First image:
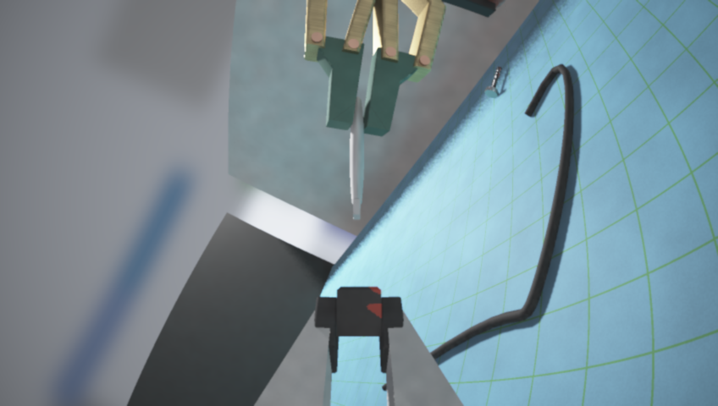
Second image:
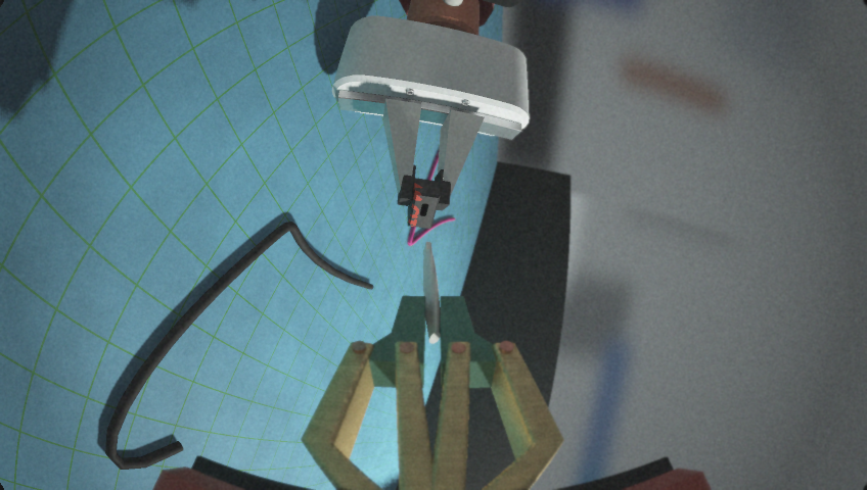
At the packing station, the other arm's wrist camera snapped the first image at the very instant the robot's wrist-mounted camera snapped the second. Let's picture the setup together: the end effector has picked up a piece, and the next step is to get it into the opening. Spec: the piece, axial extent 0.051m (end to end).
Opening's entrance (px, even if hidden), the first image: (359, 288)
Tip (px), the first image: (356, 217)
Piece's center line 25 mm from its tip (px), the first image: (357, 156)
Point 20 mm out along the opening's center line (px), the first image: (359, 231)
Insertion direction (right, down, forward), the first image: [0.00, 0.95, -0.31]
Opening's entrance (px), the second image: (424, 210)
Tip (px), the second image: (427, 247)
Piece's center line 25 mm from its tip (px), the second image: (430, 286)
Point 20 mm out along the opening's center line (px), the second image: (426, 233)
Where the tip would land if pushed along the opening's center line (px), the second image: (424, 214)
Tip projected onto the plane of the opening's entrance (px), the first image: (356, 288)
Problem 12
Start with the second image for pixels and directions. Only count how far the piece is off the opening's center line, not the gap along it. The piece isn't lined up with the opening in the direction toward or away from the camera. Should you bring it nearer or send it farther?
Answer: Nearer
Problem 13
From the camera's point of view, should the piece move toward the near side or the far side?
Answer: Toward the near side.
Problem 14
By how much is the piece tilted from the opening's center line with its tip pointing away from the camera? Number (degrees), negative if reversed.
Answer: 0
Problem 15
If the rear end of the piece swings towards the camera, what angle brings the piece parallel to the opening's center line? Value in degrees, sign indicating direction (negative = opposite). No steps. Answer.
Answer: 0
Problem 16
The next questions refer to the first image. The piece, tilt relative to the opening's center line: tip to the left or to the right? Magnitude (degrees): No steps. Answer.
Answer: 0 degrees
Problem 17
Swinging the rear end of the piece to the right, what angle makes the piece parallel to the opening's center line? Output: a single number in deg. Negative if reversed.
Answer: 0
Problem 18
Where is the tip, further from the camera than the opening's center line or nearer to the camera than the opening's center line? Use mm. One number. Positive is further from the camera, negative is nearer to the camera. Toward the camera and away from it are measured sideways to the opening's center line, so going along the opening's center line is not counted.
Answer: 3.0
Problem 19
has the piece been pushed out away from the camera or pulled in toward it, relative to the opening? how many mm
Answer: pushed out away from the camera, 3.0 mm
